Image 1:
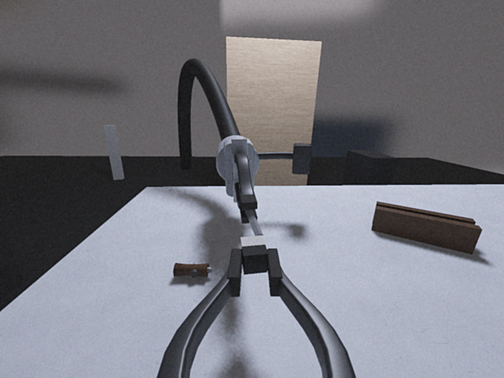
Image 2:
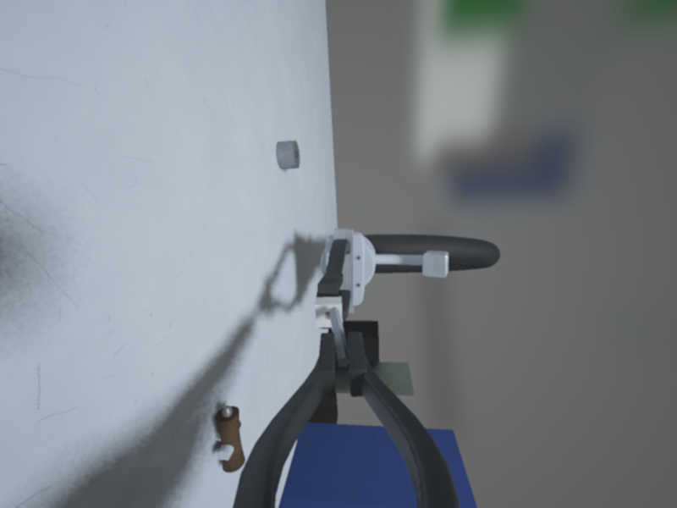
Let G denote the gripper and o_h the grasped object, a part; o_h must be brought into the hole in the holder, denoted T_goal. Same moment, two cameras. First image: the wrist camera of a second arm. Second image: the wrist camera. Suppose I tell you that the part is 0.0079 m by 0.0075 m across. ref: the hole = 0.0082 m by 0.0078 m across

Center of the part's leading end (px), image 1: [259, 236]
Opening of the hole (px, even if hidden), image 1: [251, 245]
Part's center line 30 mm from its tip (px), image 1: [250, 216]
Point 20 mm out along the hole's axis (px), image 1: [249, 232]
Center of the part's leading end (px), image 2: [333, 311]
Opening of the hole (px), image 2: [328, 315]
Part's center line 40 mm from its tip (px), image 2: [341, 350]
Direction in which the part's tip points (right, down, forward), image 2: [-0.14, -0.44, 0.89]
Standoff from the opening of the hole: 7 mm
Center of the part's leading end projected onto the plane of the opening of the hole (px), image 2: [333, 306]
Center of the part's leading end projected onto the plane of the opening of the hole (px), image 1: [260, 241]
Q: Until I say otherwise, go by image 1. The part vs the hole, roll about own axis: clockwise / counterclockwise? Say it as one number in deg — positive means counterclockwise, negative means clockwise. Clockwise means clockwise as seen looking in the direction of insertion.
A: 3
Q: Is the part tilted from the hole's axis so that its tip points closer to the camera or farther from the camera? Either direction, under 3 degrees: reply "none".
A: Farther
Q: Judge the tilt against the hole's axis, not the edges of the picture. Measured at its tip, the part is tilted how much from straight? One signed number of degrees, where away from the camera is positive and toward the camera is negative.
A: +9°
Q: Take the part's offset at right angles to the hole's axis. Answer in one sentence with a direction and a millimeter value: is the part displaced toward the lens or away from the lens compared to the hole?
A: It is displaced 2 mm toward the lens.
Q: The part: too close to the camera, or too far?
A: Too close
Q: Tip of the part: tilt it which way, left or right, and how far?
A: 7° to the left
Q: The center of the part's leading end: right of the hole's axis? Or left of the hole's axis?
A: Right
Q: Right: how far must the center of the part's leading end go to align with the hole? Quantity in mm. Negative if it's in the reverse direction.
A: -8
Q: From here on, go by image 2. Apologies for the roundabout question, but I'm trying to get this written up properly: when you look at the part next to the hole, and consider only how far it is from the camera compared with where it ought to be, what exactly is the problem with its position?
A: It's too close to the camera
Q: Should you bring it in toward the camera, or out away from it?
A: Out away from it
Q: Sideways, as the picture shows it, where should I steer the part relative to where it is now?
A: Further left
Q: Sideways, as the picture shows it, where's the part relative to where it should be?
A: Too far right
